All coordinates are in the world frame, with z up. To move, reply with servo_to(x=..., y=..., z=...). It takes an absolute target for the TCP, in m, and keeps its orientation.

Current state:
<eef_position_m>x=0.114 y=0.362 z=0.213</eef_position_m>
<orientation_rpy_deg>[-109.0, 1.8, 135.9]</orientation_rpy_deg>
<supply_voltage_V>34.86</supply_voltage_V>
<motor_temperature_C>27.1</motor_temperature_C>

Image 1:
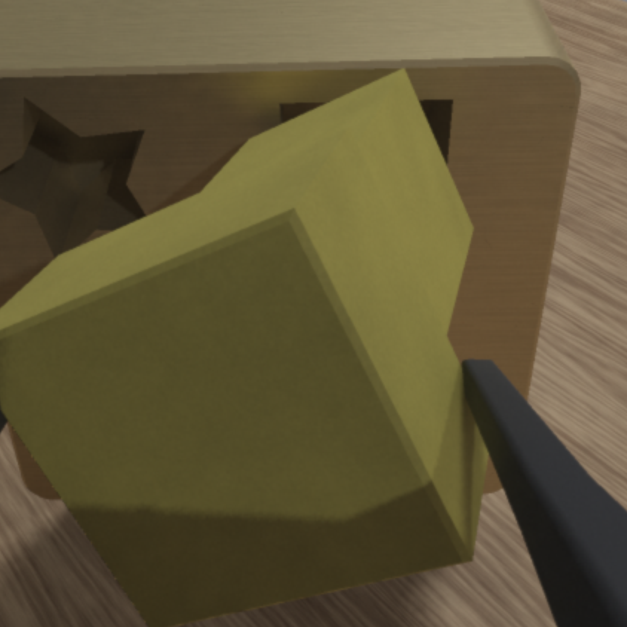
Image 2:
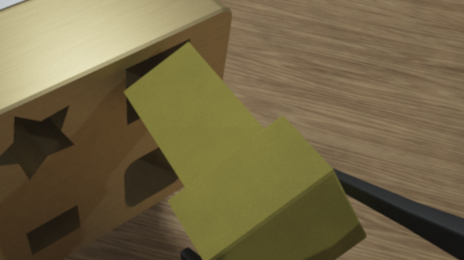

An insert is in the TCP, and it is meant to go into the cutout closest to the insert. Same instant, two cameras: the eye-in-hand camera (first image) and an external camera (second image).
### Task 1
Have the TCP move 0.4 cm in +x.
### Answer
servo_to(x=0.118, y=0.362, z=0.213)
